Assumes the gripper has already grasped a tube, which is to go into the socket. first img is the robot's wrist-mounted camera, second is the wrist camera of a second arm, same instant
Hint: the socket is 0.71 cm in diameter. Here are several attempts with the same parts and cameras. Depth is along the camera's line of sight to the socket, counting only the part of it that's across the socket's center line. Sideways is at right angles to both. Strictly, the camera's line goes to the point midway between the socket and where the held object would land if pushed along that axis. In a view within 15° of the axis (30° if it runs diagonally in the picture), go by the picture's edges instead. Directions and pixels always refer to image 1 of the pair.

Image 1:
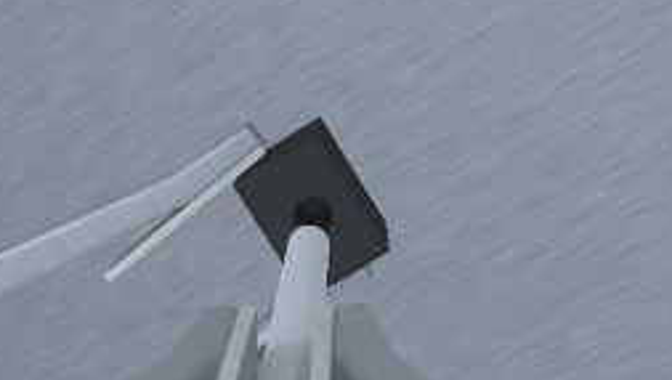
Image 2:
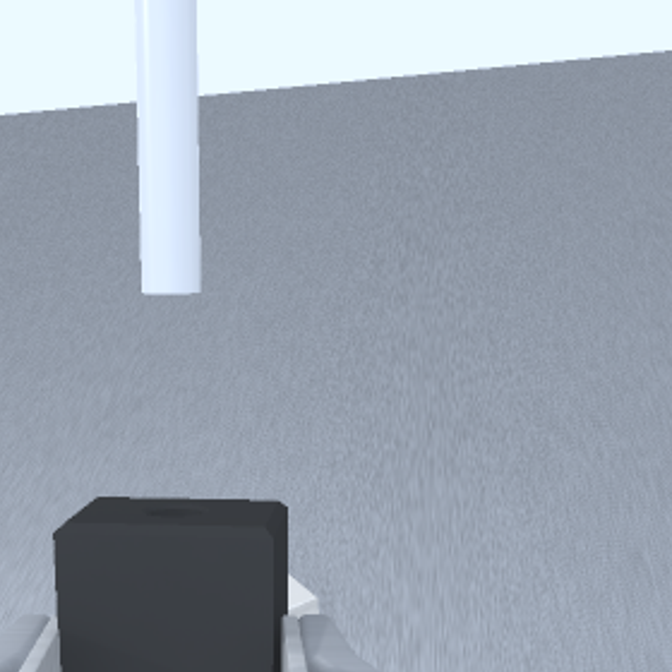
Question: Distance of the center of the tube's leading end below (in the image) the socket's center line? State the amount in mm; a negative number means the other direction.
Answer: 0.0

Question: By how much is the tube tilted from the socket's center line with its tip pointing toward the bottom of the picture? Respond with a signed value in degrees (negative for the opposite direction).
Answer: 0.0

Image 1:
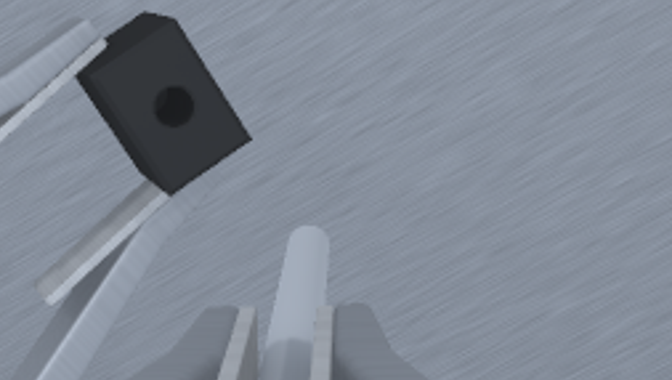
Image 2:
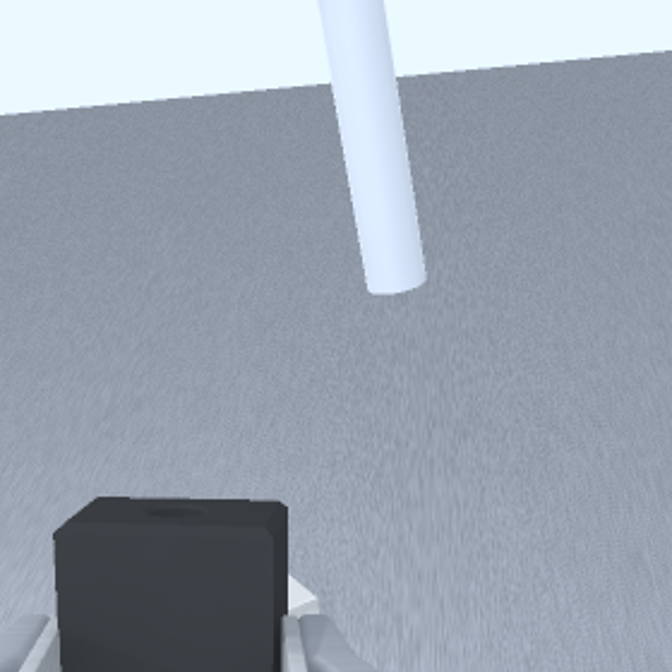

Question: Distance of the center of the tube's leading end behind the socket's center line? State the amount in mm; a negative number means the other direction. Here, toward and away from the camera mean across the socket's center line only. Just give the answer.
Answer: 24.6

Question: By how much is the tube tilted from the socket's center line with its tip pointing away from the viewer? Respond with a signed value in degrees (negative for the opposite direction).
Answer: 16.5

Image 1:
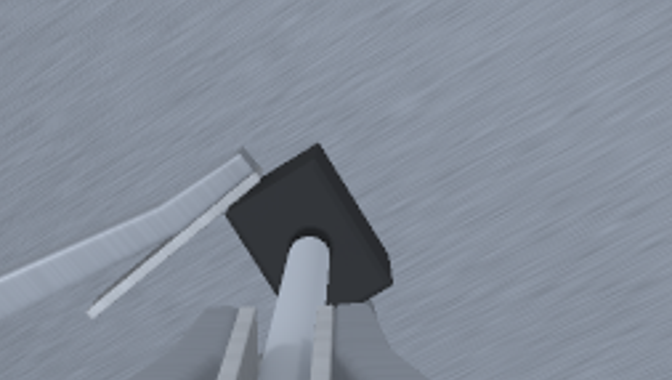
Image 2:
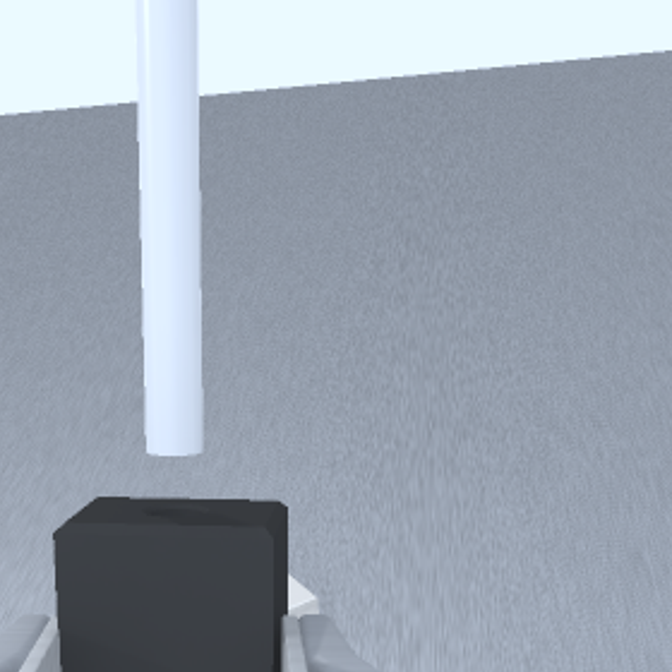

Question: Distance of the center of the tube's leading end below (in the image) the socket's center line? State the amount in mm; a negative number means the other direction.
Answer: 0.1

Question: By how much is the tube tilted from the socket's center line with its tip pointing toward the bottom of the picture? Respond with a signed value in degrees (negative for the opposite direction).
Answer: -0.1
